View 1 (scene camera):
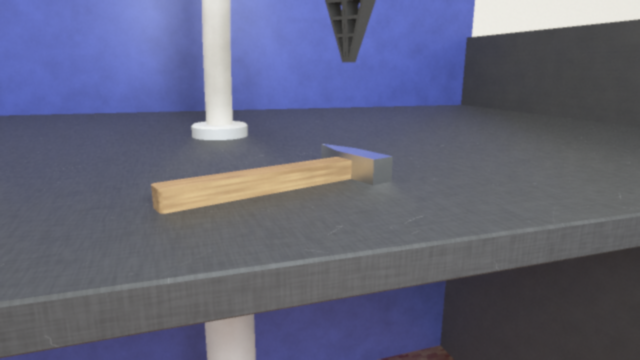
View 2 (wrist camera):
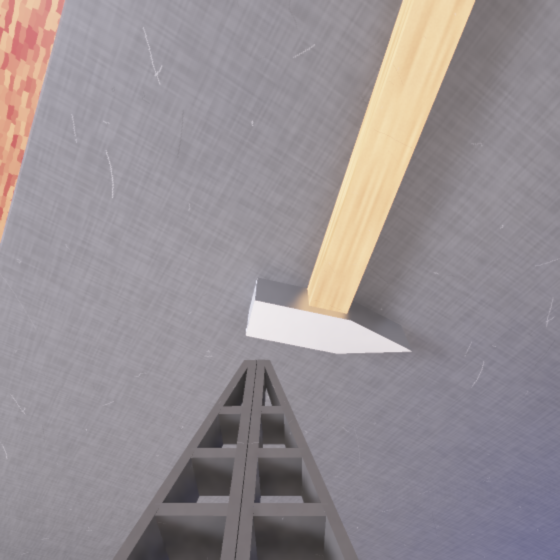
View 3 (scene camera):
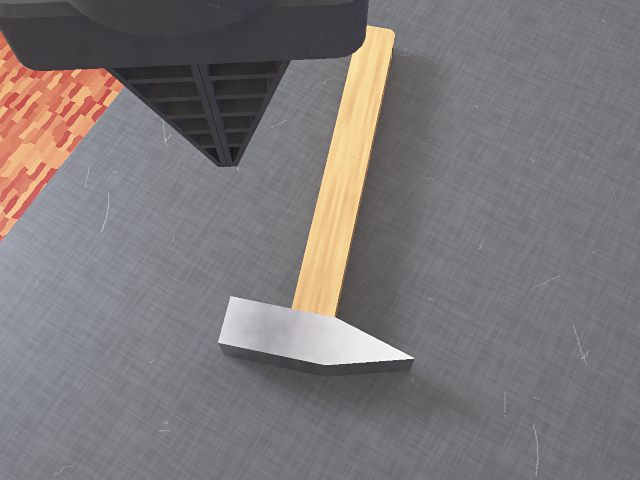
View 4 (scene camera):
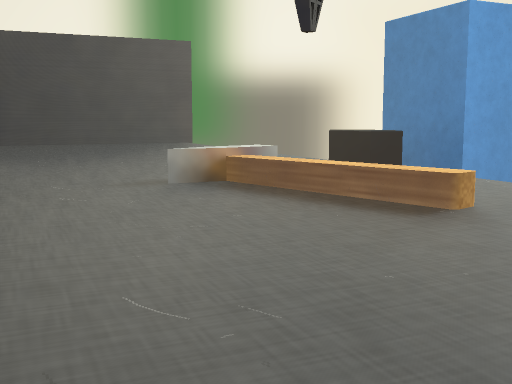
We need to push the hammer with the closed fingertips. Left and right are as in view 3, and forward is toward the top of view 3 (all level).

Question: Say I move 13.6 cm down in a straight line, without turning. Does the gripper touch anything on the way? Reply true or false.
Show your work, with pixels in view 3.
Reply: Path of the gripper's tip: [227, 158] to [253, 270]
Height above the table: 11.4 cm to -2.2 cm
After 11.5 cm, a finger hits the table at [255, 249].
Answer: true
